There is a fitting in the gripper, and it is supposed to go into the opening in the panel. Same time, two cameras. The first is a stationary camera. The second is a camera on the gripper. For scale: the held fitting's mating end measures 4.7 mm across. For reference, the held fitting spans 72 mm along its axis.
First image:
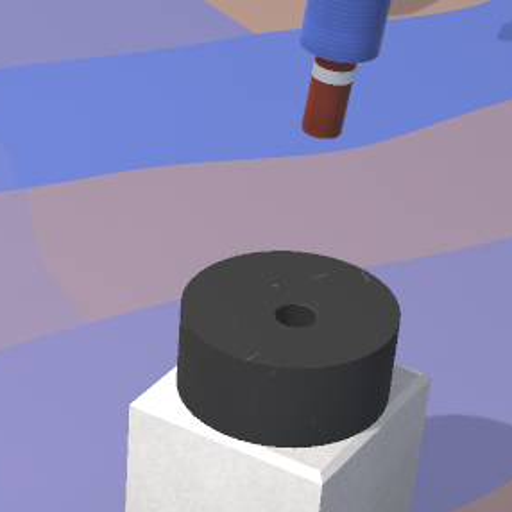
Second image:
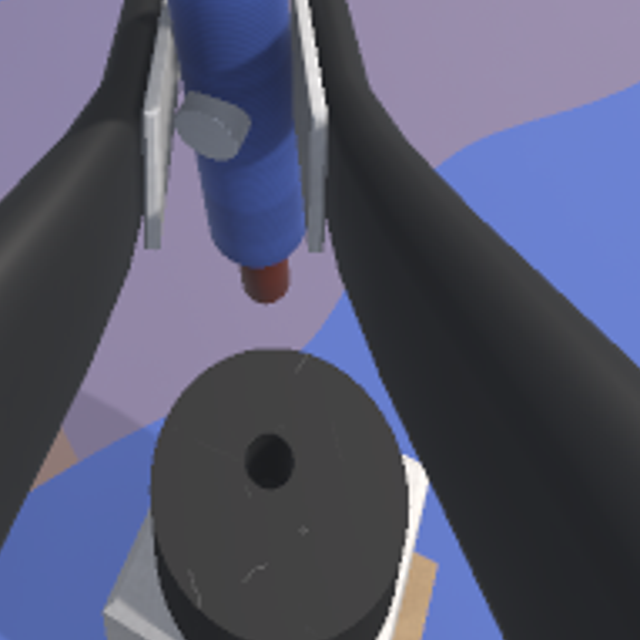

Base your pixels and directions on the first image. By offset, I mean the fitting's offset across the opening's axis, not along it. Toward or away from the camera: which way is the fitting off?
Toward the camera
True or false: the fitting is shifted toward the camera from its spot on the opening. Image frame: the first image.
True
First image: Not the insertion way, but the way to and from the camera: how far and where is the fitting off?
3.3 mm too close to the camera
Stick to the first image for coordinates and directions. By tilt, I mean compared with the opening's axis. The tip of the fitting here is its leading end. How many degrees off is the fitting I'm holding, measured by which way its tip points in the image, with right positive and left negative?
-5.7°
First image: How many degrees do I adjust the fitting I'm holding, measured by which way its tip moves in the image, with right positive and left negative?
5.7°
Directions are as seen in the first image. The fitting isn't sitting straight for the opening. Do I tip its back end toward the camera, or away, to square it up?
Toward
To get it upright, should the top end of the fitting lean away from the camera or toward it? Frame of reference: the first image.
toward
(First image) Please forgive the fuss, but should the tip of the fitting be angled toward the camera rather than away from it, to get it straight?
No
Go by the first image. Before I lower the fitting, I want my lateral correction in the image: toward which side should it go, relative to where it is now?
The left.
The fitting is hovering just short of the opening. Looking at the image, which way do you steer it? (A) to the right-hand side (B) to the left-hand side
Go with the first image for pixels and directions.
B
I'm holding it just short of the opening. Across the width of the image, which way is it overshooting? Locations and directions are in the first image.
To the right.
